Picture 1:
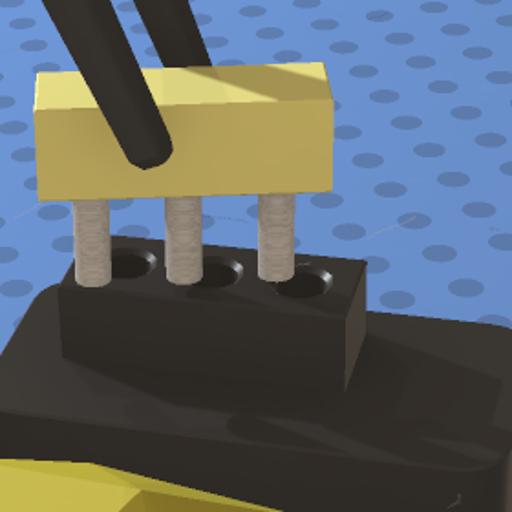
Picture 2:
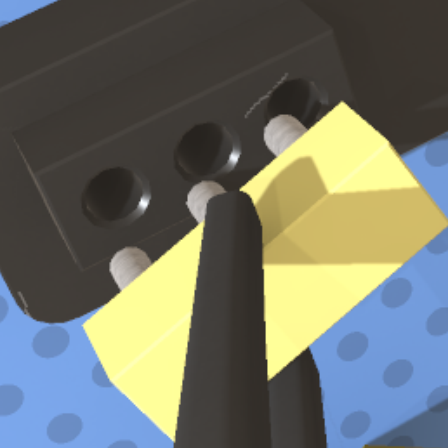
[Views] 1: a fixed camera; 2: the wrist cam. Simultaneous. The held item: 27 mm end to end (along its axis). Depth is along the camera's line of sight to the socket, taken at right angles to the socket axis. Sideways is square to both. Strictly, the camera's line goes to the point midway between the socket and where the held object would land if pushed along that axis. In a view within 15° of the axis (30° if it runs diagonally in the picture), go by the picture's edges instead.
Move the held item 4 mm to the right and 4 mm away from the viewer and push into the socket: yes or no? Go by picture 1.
No. Tilt the held item's tail end 4 deg toward the viewer, pivoting on its leading end. Turn it 16 deg clockwise, as seen from its tail end. Then make that move, and push it straight in.
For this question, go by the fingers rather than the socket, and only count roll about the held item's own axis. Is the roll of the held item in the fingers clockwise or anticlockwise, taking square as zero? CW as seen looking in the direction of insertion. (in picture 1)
anticlockwise
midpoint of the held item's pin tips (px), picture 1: (184, 276)
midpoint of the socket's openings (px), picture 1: (211, 272)
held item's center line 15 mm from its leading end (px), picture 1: (182, 172)
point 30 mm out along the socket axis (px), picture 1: (206, 68)
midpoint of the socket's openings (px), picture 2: (207, 152)
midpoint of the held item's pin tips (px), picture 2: (205, 199)
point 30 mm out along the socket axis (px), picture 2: (304, 275)
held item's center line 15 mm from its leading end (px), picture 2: (247, 252)
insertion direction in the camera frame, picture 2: [-0.37, -0.43, 0.82]
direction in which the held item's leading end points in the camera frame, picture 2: [-0.35, -0.38, 0.86]
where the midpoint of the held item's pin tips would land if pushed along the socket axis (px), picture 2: (201, 192)
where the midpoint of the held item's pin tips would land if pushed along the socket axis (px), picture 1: (184, 287)
